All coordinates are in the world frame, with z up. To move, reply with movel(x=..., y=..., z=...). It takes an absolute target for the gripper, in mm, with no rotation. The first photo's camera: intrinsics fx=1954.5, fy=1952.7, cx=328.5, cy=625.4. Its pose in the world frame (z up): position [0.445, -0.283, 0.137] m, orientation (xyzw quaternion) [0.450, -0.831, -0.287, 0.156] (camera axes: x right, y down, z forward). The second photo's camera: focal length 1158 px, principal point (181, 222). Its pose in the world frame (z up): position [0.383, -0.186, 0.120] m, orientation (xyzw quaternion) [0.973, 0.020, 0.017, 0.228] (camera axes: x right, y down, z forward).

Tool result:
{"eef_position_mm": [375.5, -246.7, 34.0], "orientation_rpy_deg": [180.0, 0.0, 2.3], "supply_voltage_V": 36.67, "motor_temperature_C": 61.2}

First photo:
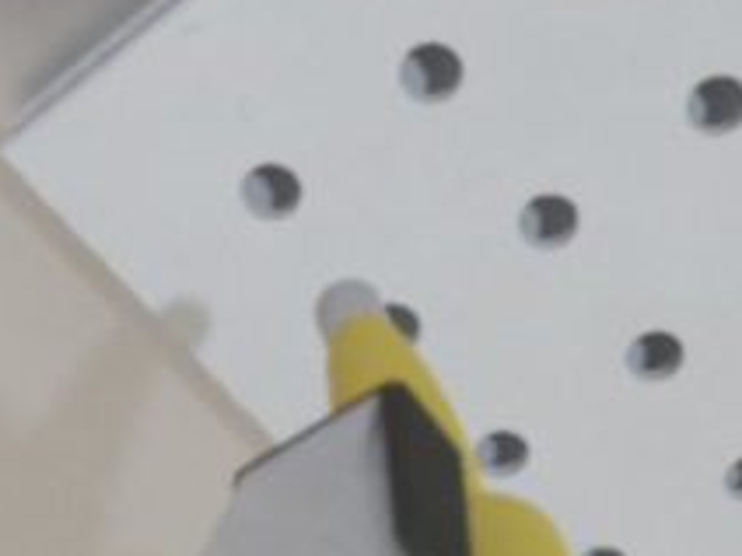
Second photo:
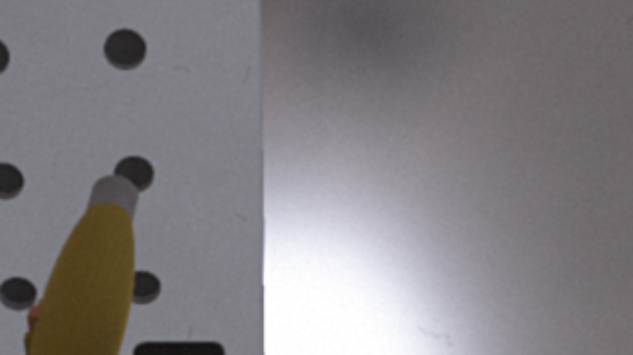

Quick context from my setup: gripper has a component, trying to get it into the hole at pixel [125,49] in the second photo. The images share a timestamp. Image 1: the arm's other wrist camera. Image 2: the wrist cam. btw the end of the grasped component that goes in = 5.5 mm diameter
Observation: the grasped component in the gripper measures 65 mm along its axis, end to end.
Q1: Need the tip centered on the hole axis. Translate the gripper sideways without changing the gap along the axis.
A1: movel(x=375.9, y=-238.8, z=34.0)
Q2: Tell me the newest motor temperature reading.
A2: 61.2 C
